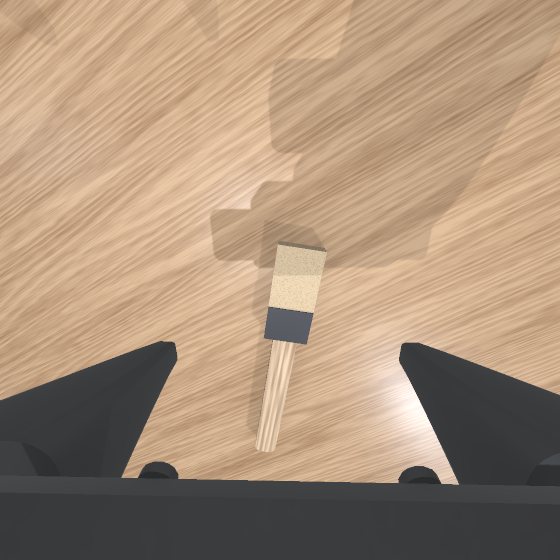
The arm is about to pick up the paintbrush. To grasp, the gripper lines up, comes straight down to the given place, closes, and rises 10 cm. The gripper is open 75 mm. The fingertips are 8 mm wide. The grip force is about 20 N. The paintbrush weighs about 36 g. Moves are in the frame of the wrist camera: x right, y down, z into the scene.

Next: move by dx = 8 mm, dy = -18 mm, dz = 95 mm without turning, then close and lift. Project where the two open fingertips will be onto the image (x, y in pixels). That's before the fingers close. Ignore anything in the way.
[241, 288] and [347, 288]

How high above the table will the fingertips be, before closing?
7 mm

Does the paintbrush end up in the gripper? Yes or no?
Yes

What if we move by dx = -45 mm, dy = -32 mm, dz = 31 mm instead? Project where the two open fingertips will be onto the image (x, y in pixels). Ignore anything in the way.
[106, 262] and [268, 261]

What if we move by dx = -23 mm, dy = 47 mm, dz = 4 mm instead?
[115, 478] and [327, 483]

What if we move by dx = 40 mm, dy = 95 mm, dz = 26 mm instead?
[290, 550] and [464, 555]
